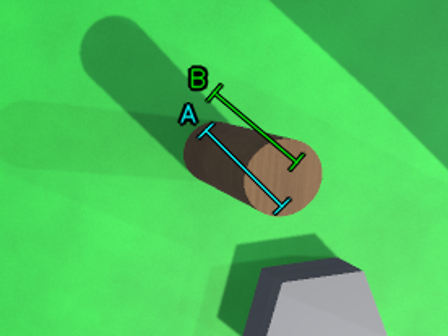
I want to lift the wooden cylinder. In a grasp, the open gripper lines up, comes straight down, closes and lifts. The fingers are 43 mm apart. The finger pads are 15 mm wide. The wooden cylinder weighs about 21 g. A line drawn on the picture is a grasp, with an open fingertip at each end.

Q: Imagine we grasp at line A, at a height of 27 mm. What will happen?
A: It's held firmly, and lifts cleanly.
